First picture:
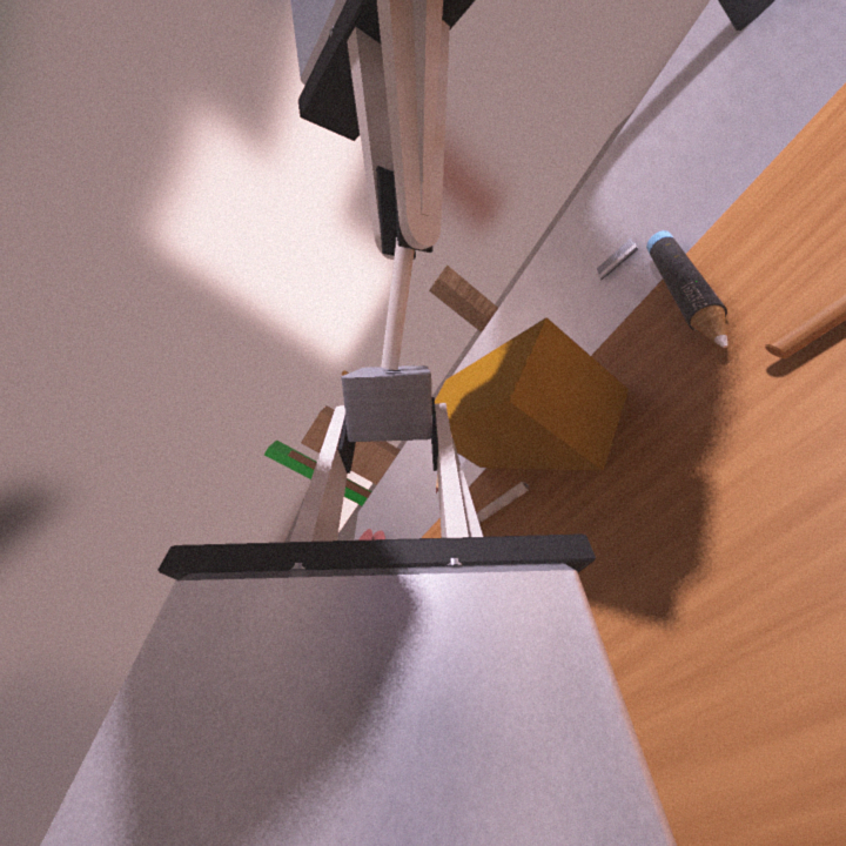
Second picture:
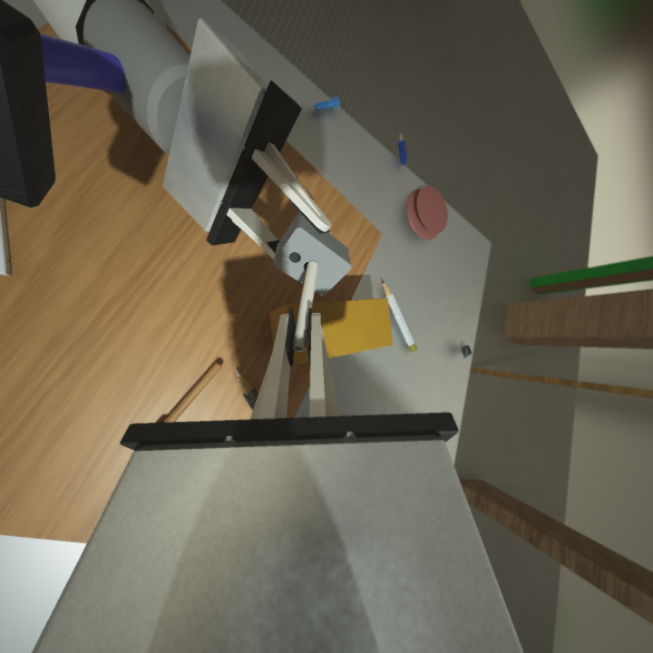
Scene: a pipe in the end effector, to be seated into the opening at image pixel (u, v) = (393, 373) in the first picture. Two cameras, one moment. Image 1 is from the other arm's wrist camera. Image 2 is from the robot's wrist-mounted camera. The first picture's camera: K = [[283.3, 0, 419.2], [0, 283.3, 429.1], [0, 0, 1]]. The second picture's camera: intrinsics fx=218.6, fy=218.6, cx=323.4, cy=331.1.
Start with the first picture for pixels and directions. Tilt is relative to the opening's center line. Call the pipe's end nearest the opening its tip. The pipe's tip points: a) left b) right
a
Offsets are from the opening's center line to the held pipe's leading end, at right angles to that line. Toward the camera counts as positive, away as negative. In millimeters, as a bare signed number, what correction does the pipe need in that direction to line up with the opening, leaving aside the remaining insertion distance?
11
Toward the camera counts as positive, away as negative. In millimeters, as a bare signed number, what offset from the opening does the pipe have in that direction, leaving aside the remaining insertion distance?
-11
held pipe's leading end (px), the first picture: (389, 368)
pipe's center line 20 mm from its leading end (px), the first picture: (396, 312)
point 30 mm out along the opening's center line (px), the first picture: (388, 274)
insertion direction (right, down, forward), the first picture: [0.03, 0.96, 0.29]
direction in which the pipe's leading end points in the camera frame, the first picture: [-0.16, 0.95, 0.28]
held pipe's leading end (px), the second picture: (312, 265)
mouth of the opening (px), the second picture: (295, 257)
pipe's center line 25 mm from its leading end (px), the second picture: (307, 297)
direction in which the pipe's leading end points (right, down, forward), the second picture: [0.08, -0.84, 0.54]
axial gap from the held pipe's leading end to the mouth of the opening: 1 mm
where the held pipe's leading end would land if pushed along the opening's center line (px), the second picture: (312, 264)
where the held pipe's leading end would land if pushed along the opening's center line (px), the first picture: (389, 370)
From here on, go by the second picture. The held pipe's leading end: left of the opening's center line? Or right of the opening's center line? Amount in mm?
11 mm right
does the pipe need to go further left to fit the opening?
yes
